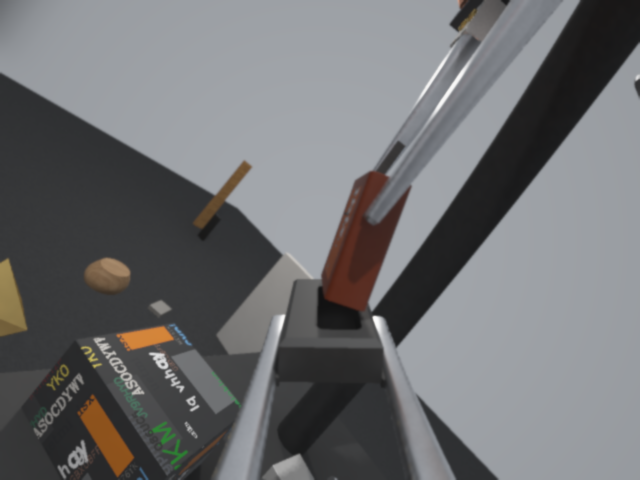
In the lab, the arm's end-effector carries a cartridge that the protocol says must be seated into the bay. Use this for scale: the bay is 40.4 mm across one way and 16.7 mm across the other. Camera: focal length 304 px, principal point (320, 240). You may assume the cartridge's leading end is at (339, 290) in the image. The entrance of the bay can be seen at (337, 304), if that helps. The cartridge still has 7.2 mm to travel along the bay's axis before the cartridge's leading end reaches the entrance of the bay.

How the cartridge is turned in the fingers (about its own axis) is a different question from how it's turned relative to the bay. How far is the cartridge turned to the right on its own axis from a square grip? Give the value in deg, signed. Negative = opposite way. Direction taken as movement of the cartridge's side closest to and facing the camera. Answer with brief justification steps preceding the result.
Across its leading end, its midline runs from (322, 284) to (357, 296)
Square in the fingers, that would run from (322, 284) to (357, 296)
So it's rolled about 0°
Answer: 0
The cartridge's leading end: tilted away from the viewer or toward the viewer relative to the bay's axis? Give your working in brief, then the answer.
If it were straight, the cartridge would be seen about 66° from end-on
It's seen about 77° from end-on
Its tail end leans 77 - 66 = 11° away from the viewer, so its leading end points toward the viewer
Answer: toward
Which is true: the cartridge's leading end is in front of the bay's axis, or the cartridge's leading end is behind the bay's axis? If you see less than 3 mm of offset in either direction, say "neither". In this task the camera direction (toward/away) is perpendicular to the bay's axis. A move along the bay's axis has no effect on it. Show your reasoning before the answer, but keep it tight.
Leading end at (339, 290), bay at (337, 304)
Gap along the axis ≈ 7.2 mm
Pushed straight in, it lands at (339, 307)
Its miss has a component of 2.4 px toward the viewer
Scale that way ≈ 1.08 px/mm
Offset = 2.4 / 1.08 = 2.2 mm
Answer: neither
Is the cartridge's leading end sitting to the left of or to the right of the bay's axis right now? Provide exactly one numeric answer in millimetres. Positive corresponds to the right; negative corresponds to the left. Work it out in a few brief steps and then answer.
Leading end at (339, 290), bay at (337, 304)
Gap along the axis ≈ 7.2 mm
Pushed straight in, it lands at (339, 307)
Its miss has a component of 2.4 px to the right
Scale that way ≈ 2.39 px/mm
Offset = 2.4 / 2.39 = 1.0 mm
Answer: 1.0
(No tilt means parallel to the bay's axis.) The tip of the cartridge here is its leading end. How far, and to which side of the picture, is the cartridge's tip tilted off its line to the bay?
18° to the left
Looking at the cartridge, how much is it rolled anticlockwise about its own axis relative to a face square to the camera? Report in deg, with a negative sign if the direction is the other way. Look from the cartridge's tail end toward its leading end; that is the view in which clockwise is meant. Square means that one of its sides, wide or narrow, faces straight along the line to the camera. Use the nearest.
11
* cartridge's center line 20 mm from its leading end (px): (356, 244)
